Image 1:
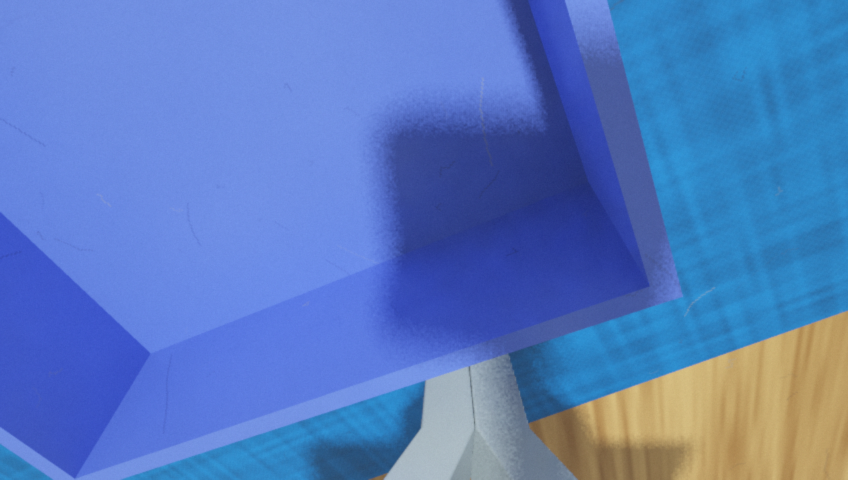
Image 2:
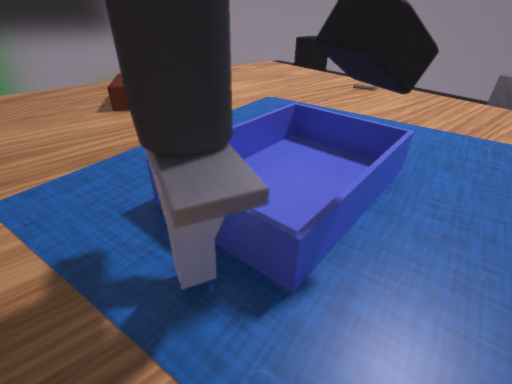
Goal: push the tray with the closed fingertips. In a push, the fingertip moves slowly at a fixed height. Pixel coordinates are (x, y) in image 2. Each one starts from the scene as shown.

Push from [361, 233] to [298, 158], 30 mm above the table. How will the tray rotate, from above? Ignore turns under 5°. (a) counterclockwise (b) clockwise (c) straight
b

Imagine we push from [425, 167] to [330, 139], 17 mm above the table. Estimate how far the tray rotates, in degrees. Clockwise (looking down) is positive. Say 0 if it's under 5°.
-32
